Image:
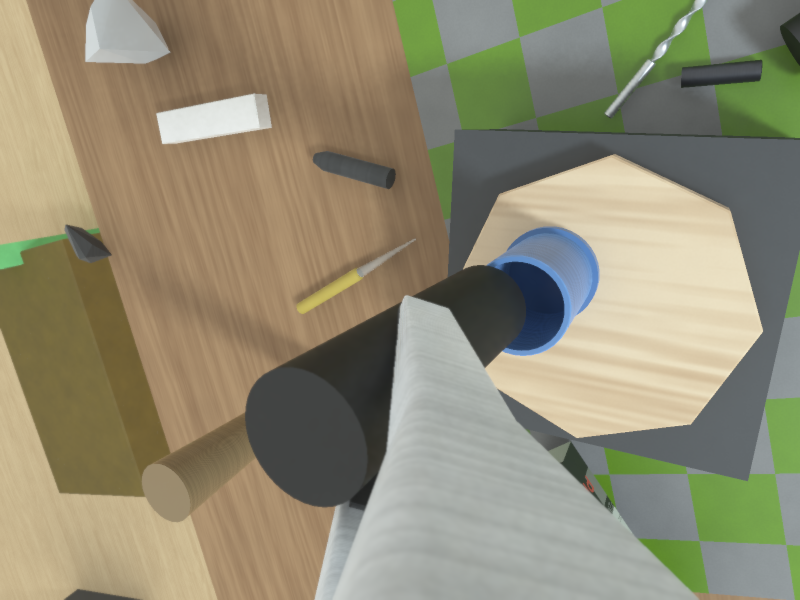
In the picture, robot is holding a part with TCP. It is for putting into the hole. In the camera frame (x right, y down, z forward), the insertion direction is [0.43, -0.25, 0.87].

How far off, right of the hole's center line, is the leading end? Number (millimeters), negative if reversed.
-10.4
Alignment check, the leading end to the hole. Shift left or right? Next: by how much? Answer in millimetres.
10.4 mm right
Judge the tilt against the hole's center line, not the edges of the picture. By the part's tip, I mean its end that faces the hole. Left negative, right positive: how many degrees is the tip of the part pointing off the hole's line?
3°
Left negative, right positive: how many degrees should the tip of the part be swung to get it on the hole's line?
-3°
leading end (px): (483, 307)
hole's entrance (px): (517, 306)
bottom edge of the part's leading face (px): (481, 348)
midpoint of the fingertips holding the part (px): (399, 366)
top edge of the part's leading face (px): (485, 265)
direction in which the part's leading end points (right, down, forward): [0.47, -0.24, 0.85]
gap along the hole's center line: 2.7 mm
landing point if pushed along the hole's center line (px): (486, 305)
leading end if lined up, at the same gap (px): (515, 309)
